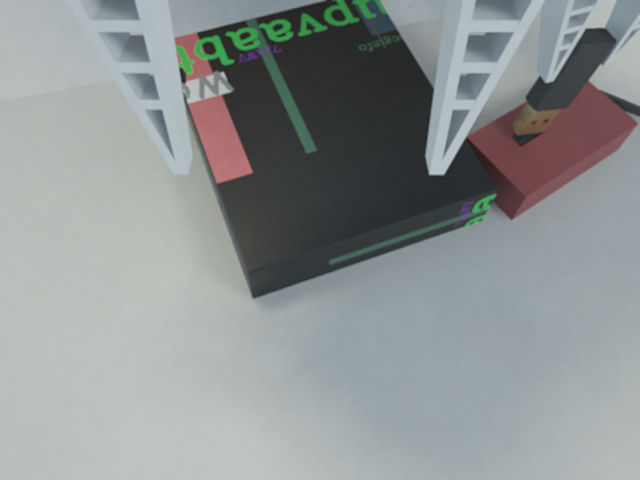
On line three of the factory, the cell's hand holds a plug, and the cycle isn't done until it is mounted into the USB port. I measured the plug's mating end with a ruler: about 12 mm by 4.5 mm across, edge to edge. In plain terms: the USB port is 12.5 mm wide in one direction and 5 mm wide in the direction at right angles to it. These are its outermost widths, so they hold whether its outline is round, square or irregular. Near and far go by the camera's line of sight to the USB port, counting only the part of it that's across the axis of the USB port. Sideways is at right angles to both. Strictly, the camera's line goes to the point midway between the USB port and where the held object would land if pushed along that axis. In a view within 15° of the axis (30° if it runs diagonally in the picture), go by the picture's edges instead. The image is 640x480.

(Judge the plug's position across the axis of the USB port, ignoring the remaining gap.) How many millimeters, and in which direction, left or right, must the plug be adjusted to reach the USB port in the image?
1.0 mm, right
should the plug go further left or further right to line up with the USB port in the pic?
further right
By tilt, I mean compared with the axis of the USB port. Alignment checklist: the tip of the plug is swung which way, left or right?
left
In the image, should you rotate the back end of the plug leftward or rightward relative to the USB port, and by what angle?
Leftward, 6.4°
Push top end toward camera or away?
toward
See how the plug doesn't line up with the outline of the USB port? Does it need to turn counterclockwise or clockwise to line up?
counterclockwise
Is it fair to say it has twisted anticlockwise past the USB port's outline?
No
